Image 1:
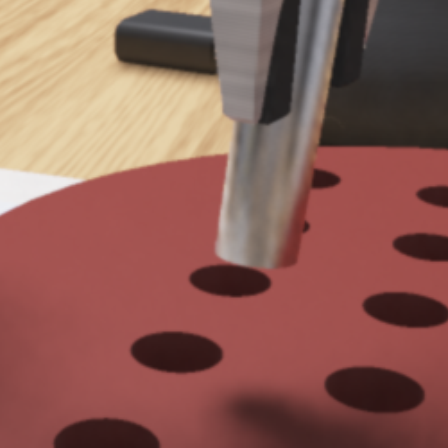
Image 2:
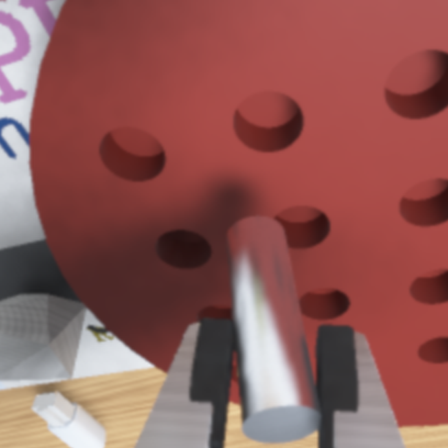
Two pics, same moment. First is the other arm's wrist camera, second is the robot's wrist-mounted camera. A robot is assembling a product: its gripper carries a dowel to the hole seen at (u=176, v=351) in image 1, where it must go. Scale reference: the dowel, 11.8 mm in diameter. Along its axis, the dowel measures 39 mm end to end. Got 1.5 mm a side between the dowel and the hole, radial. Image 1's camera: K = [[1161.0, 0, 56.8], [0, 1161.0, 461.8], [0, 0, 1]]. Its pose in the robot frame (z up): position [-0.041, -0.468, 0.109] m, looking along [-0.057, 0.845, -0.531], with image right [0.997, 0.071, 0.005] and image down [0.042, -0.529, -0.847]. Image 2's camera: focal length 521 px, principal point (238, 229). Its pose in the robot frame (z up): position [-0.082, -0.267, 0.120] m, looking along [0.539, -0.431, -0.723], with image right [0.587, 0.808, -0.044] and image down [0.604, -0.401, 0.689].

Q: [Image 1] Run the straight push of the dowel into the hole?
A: No. Swing the dowel's tail end 3 degrees to the left and 6 degrees toward the viewer, pivoting on its tip. Shift the dowel 10.6 mm to the left and 8.8 mm away from the viewer. Then push it straight in.
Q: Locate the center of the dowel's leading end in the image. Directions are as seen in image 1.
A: (256, 255)
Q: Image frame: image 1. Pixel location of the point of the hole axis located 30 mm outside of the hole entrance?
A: (188, 167)
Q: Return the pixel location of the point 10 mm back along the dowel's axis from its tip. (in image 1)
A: (267, 185)
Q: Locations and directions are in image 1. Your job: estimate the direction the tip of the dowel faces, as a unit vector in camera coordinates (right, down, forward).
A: [-0.08, 0.89, 0.45]
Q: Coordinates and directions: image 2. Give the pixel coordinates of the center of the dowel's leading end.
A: (255, 238)
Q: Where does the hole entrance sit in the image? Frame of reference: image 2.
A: (268, 123)
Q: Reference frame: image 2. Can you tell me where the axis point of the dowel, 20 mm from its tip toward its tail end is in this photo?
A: (267, 319)
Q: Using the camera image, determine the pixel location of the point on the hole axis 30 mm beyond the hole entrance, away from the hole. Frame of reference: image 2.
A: (267, 220)
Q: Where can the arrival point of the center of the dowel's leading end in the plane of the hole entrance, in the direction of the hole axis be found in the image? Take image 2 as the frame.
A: (257, 175)
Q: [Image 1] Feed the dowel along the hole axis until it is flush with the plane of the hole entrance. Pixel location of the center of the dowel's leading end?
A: (243, 382)
